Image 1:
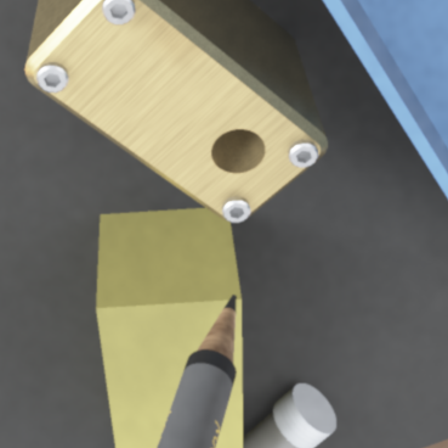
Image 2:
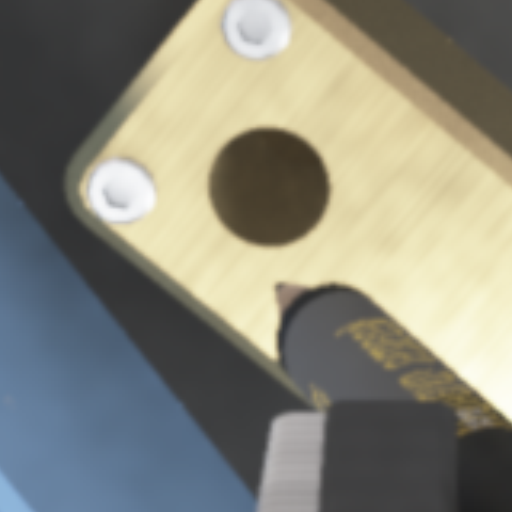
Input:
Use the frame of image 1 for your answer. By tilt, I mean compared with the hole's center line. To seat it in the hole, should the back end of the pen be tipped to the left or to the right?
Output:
right
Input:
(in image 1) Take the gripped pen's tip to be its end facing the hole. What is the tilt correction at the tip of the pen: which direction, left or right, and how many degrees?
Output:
Left, 17.7°
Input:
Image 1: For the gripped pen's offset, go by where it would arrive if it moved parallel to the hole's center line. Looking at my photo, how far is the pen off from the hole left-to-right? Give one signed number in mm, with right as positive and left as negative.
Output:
-5.0 mm
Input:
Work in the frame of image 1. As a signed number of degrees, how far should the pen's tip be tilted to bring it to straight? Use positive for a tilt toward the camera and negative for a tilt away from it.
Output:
+3.7°
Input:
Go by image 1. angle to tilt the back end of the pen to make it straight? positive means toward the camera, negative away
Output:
-3.7°
